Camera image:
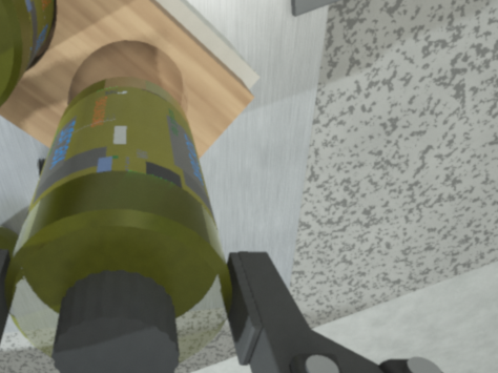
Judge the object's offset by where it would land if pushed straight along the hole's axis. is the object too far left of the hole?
yes
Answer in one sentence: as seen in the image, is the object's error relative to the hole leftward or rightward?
Its error is leftward.
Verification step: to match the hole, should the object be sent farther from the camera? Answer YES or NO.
YES
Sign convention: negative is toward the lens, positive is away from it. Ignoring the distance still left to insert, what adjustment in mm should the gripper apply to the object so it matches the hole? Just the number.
1.7
